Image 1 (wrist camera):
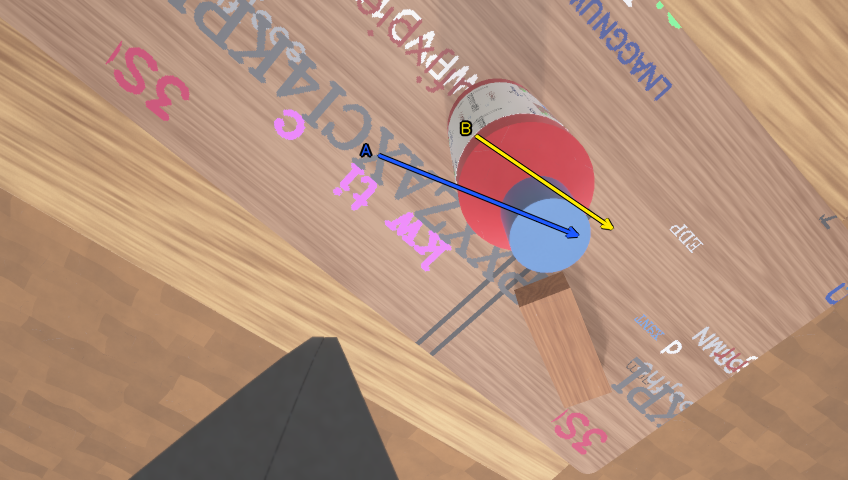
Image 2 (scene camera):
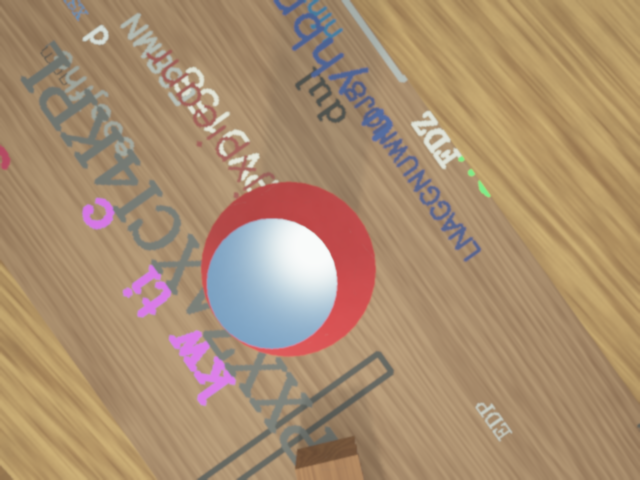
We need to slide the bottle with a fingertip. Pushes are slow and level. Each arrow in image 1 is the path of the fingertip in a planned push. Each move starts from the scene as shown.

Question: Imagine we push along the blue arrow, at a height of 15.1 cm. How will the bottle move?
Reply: It starts to tip over.

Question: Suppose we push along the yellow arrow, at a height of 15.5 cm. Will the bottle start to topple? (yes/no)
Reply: yes
